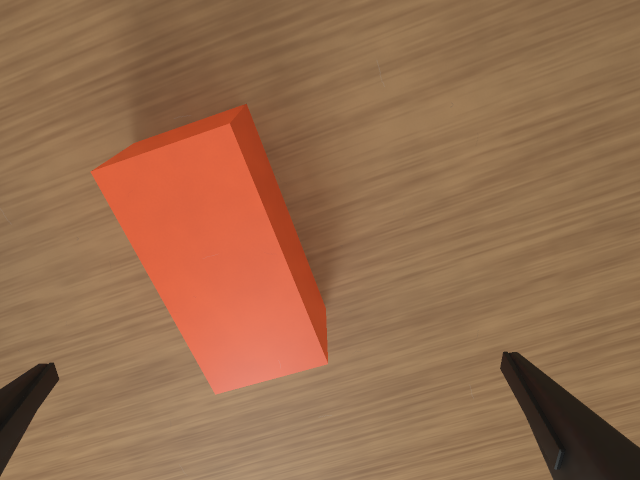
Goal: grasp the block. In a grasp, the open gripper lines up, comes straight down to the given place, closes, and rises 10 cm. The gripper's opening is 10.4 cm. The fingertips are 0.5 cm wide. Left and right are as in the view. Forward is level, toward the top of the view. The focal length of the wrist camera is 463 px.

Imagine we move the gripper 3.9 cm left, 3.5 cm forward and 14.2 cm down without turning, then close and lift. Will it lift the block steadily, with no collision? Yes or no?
No

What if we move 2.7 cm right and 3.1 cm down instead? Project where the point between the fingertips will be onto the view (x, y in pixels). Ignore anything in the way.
(379, 294)

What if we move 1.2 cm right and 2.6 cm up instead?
(336, 458)

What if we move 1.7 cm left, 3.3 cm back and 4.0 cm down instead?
(240, 363)

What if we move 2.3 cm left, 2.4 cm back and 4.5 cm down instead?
(222, 332)

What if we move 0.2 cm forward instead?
(279, 357)

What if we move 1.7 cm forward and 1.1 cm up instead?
(272, 331)
